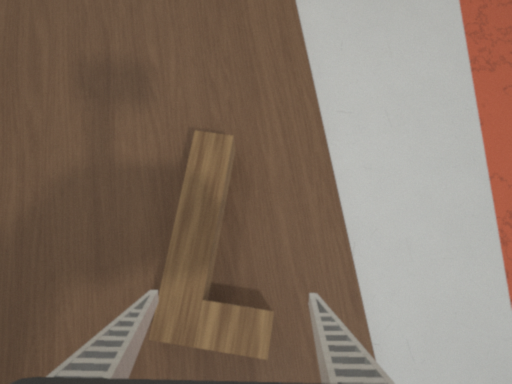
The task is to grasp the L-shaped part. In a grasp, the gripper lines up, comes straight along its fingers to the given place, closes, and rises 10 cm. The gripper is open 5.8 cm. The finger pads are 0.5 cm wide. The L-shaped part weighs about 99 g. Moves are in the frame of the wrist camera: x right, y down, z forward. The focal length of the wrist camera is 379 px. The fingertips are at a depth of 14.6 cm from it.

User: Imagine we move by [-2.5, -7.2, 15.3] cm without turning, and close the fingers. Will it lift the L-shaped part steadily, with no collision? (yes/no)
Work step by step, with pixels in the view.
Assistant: Open fingertips: [176, 151] and [249, 152]
Their height above the table: 1.3 cm
Way in: clear.
The fingers overlap it by 2.0 cm from their tips.
Width at the pads: 3.1 cm
Once gripped, the pads press on it about 10° from head-on.
Weight: about 99 g
Center of mass: [206, 255]
The pads can hold that.
Answer: yes
